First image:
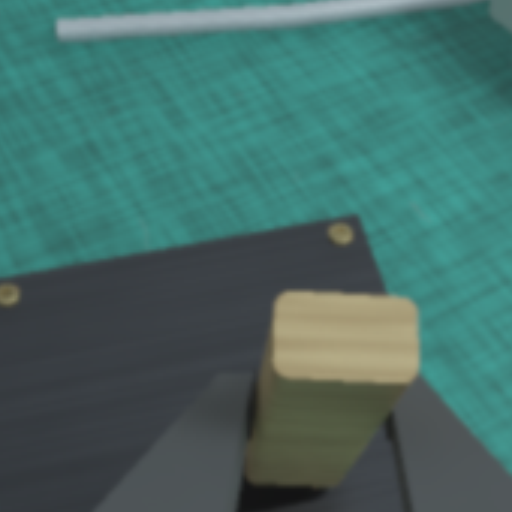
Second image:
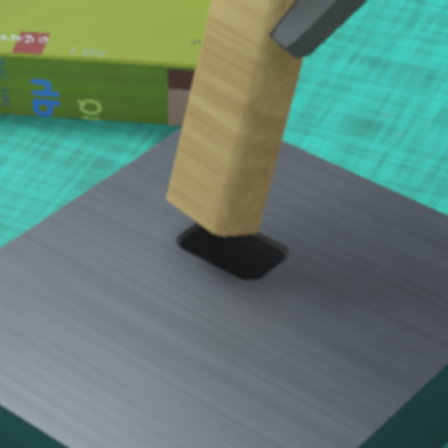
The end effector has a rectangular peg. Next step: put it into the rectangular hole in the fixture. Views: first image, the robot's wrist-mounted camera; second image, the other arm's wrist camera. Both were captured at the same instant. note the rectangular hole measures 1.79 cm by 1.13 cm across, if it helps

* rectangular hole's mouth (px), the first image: x=270, y=476
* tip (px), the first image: x=294, y=454
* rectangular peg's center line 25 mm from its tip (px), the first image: x=307, y=424
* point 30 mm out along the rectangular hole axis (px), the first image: x=269, y=382
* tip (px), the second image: x=212, y=214
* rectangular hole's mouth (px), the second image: x=232, y=246
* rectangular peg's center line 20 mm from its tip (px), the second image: x=238, y=108
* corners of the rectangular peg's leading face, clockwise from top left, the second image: x=162, y=196, x=206, y=194, x=262, y=232, x=217, y=236
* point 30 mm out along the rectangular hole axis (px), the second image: x=235, y=102
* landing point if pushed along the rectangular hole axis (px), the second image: x=211, y=237
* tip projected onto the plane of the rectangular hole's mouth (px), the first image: x=294, y=469
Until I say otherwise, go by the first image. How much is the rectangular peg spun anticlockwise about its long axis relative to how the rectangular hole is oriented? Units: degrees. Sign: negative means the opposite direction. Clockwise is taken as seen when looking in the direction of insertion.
-15
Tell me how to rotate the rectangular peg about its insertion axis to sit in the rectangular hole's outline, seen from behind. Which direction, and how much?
Counterclockwise, 15 degrees
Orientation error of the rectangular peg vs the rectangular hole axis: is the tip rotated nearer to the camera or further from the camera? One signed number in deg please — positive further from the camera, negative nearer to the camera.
19
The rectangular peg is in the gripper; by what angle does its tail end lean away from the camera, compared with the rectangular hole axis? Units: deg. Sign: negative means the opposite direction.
-19
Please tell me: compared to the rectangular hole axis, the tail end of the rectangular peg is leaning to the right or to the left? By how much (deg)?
4° right
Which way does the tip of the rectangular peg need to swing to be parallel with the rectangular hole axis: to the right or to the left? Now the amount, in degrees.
4° right
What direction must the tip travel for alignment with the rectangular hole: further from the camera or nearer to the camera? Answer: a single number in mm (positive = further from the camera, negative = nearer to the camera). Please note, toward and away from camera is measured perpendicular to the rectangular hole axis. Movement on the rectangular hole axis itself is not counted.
-1
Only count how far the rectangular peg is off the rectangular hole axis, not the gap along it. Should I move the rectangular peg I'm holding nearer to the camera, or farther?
I should move it nearer.
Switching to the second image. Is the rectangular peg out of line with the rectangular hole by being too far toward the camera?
No
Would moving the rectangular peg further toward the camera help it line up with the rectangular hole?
Yes
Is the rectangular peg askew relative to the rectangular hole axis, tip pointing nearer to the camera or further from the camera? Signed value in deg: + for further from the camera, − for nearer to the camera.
-15
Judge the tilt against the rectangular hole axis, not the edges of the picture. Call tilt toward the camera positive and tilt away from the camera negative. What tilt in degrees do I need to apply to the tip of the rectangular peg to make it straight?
-15°
